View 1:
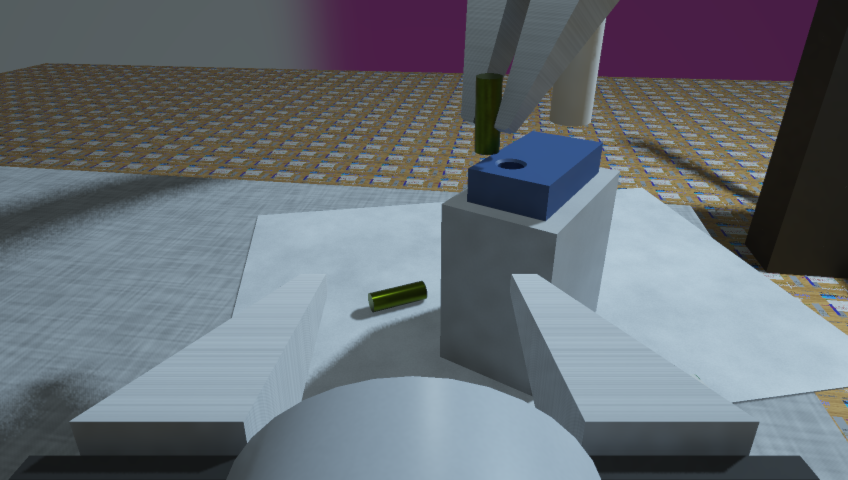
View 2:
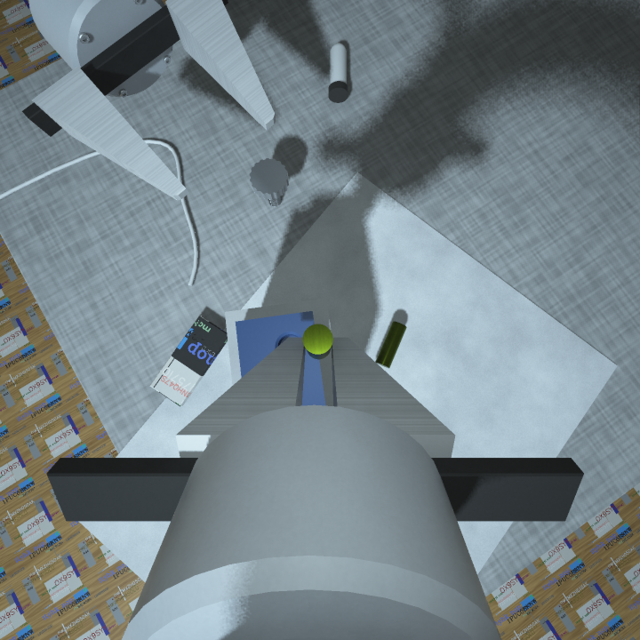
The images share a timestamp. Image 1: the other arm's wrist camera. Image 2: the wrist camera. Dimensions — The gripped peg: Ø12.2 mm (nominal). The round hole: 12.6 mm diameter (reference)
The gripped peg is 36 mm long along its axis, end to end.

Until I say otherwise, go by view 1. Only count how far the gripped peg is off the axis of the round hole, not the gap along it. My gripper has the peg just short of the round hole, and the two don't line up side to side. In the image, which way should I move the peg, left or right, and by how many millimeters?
Right, 11.7 mm

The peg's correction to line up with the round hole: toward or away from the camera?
Toward

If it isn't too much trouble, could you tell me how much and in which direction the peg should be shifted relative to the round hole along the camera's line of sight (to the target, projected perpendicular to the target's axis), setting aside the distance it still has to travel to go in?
8.5 mm toward the camera

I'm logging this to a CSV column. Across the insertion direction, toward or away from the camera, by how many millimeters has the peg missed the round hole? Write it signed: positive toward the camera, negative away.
-8.5

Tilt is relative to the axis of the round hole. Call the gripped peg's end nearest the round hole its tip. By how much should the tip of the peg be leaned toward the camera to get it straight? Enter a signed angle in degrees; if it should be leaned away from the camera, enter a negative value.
2°

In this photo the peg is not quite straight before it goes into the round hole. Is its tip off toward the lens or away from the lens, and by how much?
Away from the lens, 2°
